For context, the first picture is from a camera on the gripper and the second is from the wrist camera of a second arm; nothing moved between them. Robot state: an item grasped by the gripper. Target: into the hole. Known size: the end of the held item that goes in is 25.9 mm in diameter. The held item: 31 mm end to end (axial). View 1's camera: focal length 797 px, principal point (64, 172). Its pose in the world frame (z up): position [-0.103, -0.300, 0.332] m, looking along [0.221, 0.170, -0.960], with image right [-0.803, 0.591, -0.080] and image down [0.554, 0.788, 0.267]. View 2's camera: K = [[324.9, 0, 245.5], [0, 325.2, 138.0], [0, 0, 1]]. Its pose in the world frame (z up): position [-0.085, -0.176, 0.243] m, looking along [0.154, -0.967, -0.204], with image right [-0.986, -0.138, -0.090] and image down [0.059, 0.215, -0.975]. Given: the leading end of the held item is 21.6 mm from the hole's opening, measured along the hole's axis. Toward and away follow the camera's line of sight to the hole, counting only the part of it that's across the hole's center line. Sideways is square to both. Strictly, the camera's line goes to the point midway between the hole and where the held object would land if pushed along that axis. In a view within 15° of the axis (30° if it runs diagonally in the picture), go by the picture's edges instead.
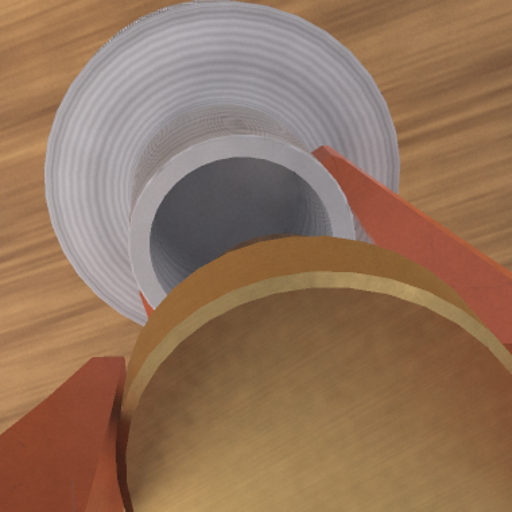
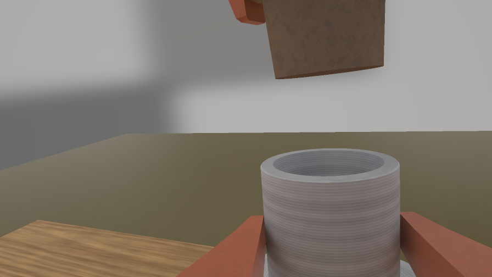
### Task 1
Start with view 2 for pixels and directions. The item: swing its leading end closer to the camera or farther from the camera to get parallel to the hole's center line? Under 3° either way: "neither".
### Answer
neither
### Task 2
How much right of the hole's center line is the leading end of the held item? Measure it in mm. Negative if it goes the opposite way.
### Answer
+1
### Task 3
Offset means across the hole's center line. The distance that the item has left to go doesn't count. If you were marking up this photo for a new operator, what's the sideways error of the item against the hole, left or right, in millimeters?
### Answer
Right, 1 mm
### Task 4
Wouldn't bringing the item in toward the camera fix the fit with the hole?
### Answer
No
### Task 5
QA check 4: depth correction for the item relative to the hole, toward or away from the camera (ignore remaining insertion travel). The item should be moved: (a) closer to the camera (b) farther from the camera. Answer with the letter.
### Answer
b
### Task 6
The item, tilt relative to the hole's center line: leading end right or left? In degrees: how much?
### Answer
2.1° right
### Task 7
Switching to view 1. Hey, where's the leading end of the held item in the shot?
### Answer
(283, 325)
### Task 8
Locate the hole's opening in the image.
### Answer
(240, 245)
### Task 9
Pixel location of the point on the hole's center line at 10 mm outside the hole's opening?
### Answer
(248, 268)
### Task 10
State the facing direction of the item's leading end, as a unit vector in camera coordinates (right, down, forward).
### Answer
[0.15, -0.23, 0.96]
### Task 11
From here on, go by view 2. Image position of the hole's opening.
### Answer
(326, 161)
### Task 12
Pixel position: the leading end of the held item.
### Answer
(327, 72)
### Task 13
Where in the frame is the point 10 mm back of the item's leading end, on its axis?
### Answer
(323, 27)
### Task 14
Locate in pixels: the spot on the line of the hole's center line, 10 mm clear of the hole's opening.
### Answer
(324, 121)
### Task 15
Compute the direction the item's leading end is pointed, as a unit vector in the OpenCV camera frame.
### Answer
[0.11, 0.99, 0.13]
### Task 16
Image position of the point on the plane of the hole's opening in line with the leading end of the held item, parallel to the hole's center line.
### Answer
(330, 165)
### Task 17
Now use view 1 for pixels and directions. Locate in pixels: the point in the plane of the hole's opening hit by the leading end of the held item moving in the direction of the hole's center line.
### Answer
(259, 266)
